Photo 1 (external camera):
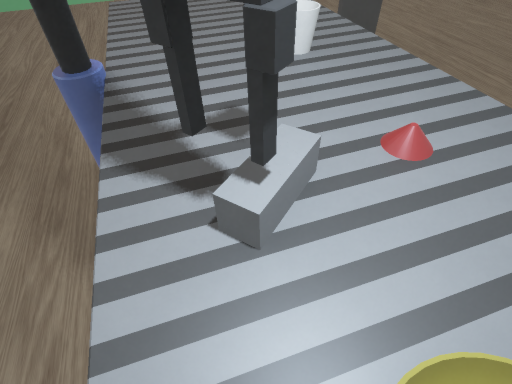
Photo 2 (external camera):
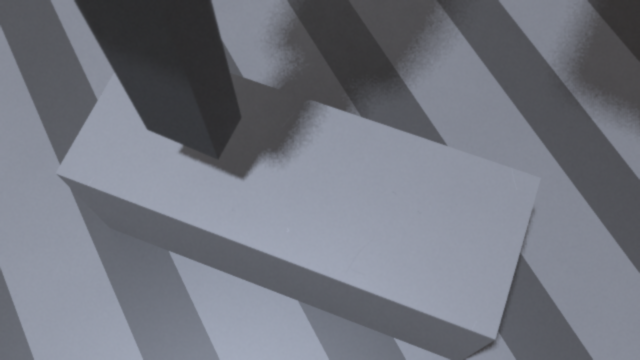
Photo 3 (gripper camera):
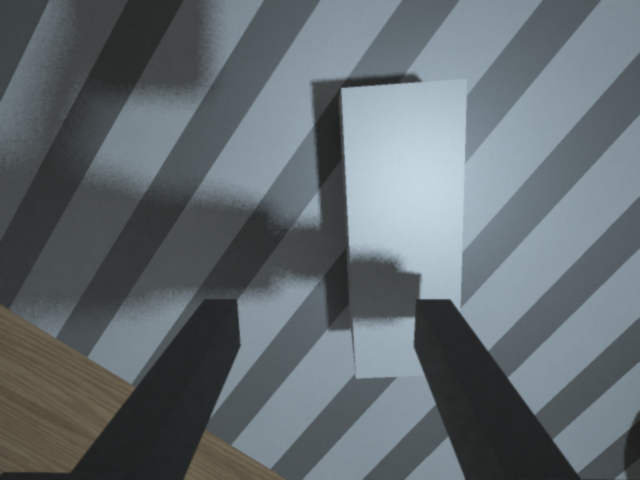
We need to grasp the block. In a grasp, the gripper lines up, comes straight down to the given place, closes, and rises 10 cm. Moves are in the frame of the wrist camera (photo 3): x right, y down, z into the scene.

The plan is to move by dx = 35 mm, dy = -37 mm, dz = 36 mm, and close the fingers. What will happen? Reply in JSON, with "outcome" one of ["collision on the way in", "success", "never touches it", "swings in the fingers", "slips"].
{"outcome": "success"}

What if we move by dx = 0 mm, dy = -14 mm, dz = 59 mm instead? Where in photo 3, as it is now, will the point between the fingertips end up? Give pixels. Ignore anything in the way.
(324, 274)

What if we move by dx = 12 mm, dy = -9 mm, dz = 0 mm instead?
(355, 301)
